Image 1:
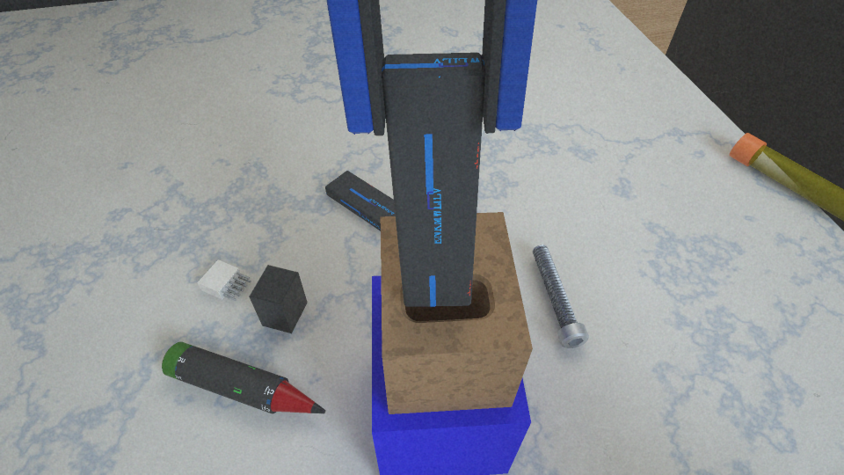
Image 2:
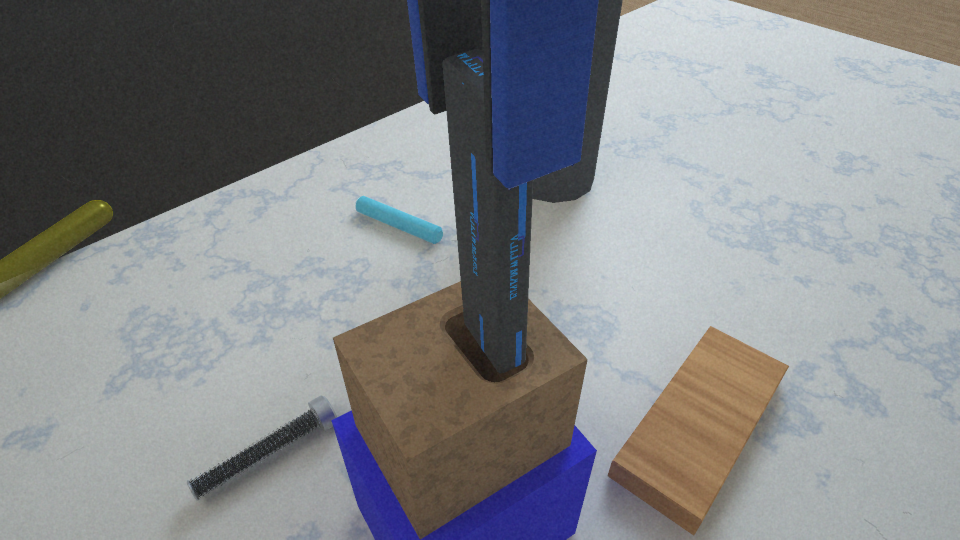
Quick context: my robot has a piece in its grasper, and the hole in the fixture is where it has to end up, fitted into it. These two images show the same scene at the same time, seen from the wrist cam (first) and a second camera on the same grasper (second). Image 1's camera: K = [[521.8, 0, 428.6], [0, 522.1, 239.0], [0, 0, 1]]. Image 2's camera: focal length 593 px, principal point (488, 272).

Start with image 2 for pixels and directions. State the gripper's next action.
Swing the piece's back end 4° away from the camera, pivoting on its tip. Twist it 4° counterclockwise, as seen from its back end. Move the piece 2 mm left and 2 mm away from the camera. Then guide it straight in.
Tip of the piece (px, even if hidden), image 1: (437, 296)
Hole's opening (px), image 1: (447, 297)
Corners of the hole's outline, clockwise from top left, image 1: (404, 280), (486, 276), (492, 315), (405, 319)
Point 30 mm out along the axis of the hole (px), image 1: (451, 240)
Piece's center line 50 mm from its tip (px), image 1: (435, 180)
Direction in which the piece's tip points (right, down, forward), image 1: [0.02, 0.68, 0.73]
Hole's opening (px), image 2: (485, 339)
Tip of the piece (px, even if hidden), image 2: (494, 341)
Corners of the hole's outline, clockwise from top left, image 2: (439, 319), (481, 299), (535, 360), (490, 384)
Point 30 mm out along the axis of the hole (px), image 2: (486, 263)
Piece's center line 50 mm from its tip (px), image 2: (490, 209)
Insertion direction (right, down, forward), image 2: [-0.01, 0.73, 0.69]
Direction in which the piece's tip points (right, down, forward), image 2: [0.02, 0.68, 0.73]
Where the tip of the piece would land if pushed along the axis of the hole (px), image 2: (494, 346)
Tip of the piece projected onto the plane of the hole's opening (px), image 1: (437, 299)
